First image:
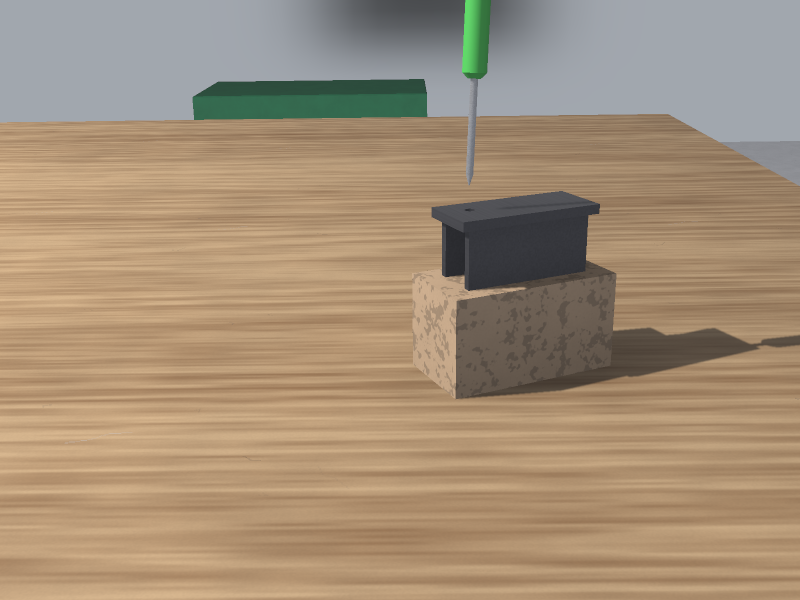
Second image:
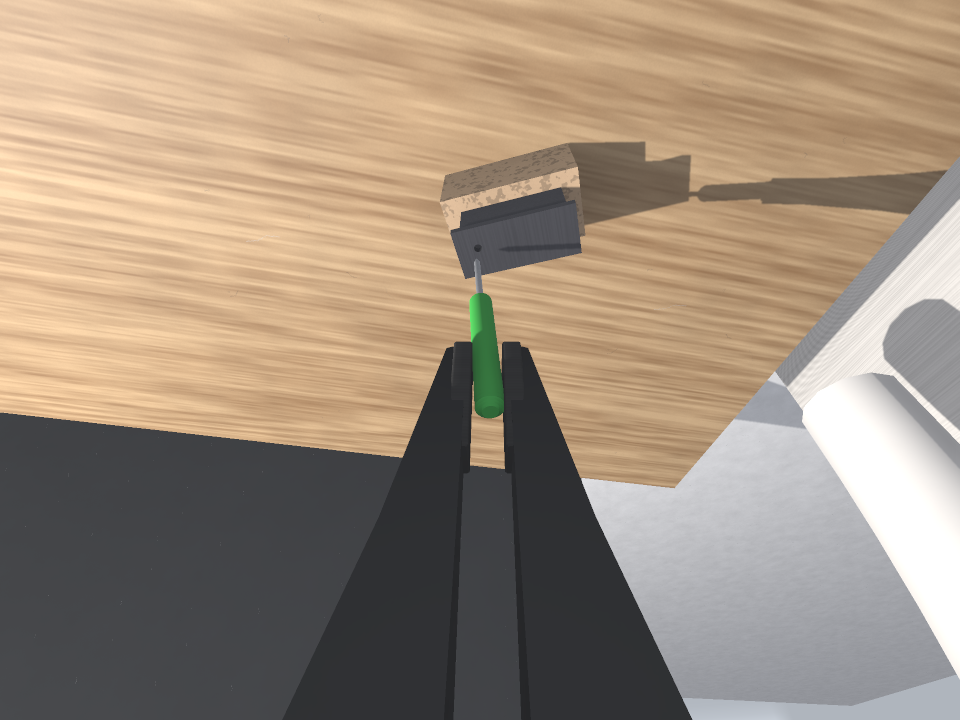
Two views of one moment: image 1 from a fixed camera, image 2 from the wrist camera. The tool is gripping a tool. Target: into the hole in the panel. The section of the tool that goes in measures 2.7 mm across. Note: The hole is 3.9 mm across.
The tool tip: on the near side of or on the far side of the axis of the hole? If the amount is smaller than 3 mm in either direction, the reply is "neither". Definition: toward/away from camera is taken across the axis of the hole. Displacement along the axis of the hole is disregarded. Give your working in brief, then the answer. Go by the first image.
The first image: tip at (469, 185), hole at (469, 209)
The second image: tip at (476, 259), hole at (478, 248)
Let g be the gap along the axis, d the offset away from the first image's camera, and s the offset to the right in the first image
s ≈ -0.3 mm
In the first image it looks 8.8 mm out along the axis: 0.97 g + 0.24 d = 8.8
In the second image it looks 4.8 mm out along the axis: 0.46 g - 0.87 d + 0.19 s = 4.8
Solving: g = 9.2 mm, d = -0.7 mm
=> neither
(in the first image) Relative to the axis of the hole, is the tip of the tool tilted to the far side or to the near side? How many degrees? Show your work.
If it were straight, the tool would be seen about 78° from end-on
It's seen about 82° from end-on
Its back end leans 82 - 78 = 4° to the far side, so its tip points to the near side
=> 4° to the near side
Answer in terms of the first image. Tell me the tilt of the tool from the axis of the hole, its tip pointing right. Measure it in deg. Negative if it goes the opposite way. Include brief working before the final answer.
Tip at (469, 185)
50 mm back along its center line: (476, 42)
If it were straight, that would be at (470, 42)
The difference has a component of 5.4 px right
At about 2.9 px/mm, that's 5.4 / 2.9 = 1.9 mm
Its back end leans asin(1.9 / 50) = 2° that way, so its tip points left
=> -2
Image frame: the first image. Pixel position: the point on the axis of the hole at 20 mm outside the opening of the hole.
(470, 155)
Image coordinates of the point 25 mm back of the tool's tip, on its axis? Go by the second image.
(479, 284)
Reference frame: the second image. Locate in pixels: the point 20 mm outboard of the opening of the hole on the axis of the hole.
(477, 269)
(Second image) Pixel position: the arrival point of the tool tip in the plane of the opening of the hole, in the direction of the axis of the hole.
(477, 249)
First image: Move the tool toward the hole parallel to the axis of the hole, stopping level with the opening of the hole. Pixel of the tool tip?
(468, 210)
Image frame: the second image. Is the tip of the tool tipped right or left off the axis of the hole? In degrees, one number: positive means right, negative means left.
-3
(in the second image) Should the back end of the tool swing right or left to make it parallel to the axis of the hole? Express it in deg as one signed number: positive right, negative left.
-3
